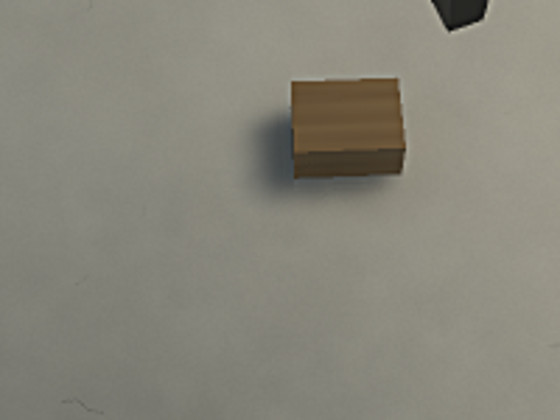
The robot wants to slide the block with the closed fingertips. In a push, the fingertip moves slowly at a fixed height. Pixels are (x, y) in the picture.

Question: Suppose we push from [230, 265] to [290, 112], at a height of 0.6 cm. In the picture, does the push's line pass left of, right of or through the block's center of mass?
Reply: Left of it

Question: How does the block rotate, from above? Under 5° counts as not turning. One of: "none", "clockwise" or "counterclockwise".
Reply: clockwise
